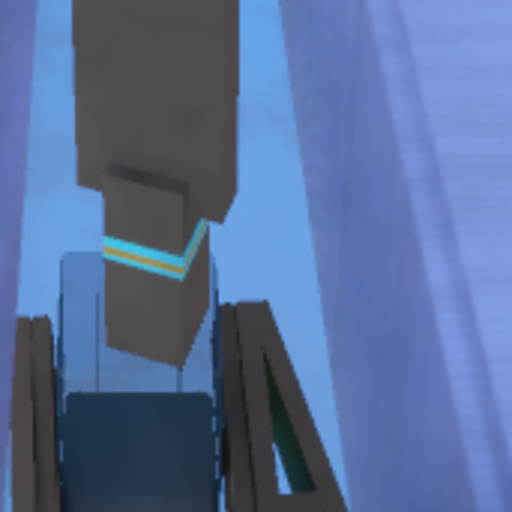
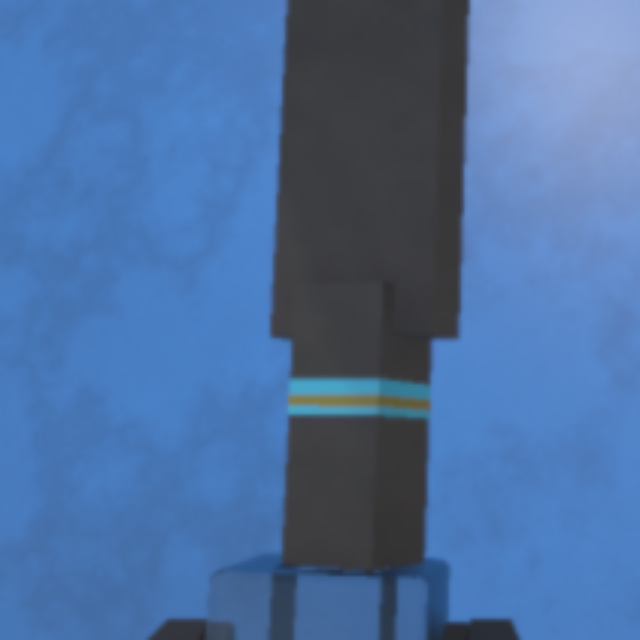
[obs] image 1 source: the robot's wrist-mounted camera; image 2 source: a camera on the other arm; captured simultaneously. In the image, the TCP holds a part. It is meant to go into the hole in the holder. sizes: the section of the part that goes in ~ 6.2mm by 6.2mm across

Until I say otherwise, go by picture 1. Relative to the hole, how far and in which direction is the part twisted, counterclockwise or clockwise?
It's twisted 21° clockwise.
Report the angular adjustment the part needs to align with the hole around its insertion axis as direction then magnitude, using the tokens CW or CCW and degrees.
CCW 21
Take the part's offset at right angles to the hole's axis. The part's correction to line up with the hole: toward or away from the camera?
Away
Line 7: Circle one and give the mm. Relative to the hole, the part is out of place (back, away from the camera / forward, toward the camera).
Forward, toward the camera, 2.2 mm
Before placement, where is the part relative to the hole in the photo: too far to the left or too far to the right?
It's too far to the right.
